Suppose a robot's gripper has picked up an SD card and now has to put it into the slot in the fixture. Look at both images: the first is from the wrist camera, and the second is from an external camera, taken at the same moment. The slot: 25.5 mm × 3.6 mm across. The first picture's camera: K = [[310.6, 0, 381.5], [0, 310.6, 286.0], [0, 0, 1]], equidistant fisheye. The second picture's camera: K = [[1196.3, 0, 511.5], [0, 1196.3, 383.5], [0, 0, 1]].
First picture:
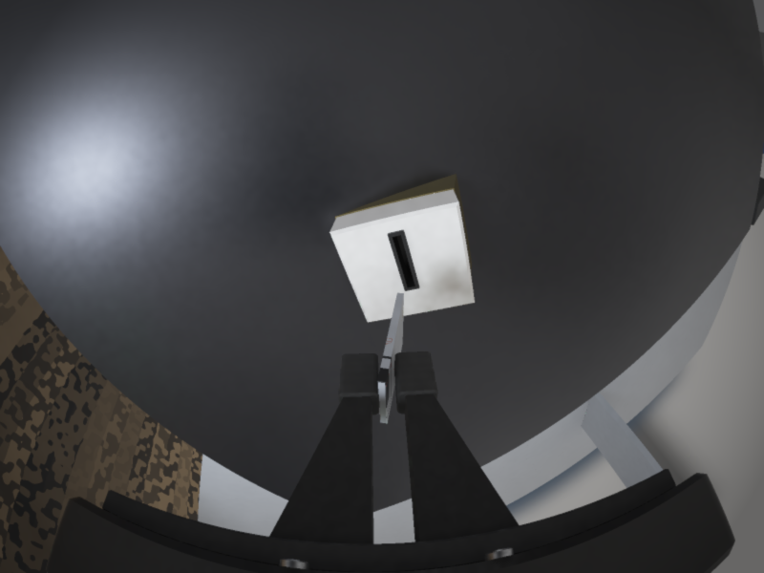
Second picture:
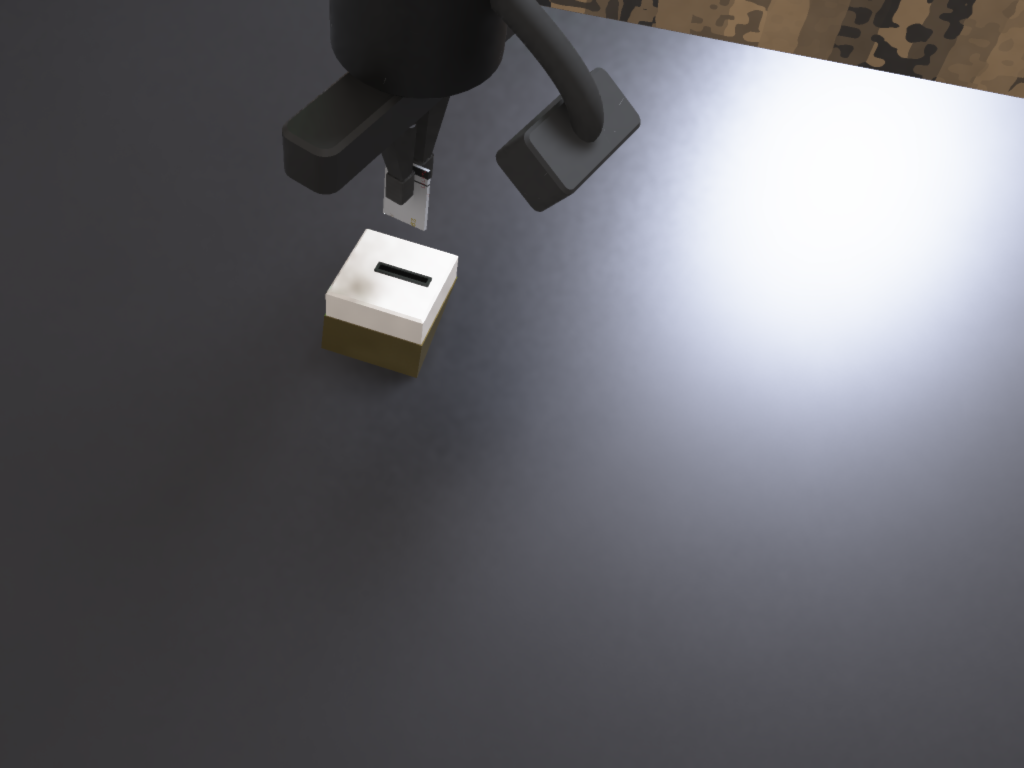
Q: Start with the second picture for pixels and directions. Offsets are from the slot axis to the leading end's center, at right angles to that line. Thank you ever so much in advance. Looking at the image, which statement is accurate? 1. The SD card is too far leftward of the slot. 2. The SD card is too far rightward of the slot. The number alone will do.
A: 1

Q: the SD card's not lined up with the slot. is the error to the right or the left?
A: to the left

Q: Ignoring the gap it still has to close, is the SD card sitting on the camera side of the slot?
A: No

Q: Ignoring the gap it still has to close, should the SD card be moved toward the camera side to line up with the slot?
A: Yes

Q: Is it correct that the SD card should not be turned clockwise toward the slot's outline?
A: Yes

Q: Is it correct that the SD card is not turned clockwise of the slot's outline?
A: No

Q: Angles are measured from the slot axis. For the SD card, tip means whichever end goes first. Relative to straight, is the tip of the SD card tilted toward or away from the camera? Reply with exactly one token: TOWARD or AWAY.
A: TOWARD

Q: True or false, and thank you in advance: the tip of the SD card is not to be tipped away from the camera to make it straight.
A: False
